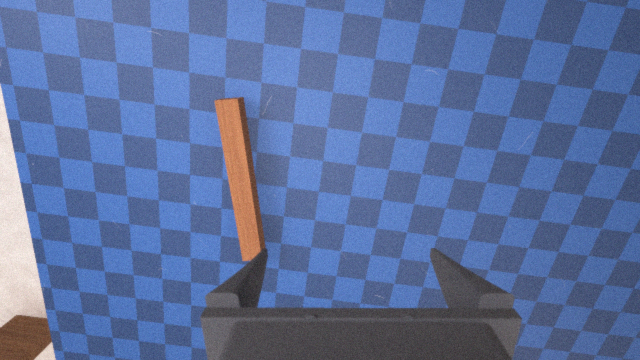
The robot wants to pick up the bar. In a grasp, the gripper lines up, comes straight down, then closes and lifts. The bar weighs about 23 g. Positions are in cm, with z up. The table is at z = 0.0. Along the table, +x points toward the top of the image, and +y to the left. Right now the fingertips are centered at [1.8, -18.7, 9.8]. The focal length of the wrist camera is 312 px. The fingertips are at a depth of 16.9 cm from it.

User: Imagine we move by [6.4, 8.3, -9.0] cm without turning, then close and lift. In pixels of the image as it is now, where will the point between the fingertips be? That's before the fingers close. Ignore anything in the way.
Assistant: [233, 111]

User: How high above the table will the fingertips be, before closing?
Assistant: 0.8 cm

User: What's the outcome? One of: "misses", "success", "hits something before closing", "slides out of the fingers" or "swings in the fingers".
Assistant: success

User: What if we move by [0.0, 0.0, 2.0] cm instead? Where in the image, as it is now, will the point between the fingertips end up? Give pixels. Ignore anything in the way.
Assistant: [350, 275]

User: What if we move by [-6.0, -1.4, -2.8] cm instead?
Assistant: [364, 305]
